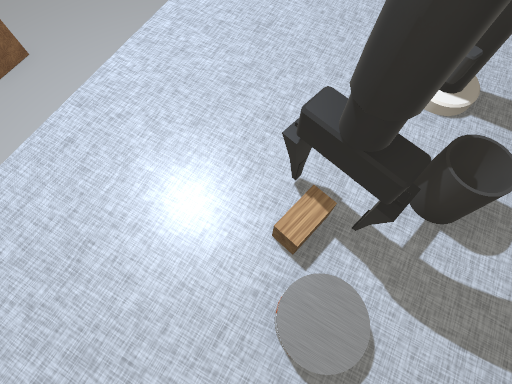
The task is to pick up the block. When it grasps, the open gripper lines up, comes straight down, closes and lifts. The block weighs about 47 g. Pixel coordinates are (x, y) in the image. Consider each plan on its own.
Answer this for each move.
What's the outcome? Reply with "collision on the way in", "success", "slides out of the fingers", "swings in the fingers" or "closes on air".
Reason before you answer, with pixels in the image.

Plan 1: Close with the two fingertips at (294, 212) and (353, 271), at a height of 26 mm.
Way in: a finger hits the block at (291, 211).
Answer: collision on the way in

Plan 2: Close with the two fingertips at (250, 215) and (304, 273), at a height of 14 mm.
Way in: a finger hits the can at (306, 275).
Answer: collision on the way in

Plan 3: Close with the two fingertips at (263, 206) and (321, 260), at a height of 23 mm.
Way in: clear.
The fingers overlap it by 15 mm from their tips.
Width at the pads: 31 mm
Once gripped, the pads press on it head-on.
Weight: about 47 g
Center of mass: (303, 220), 21 mm horizontally from the middle of where it's gripped
The pads can hold that.
Answer: success
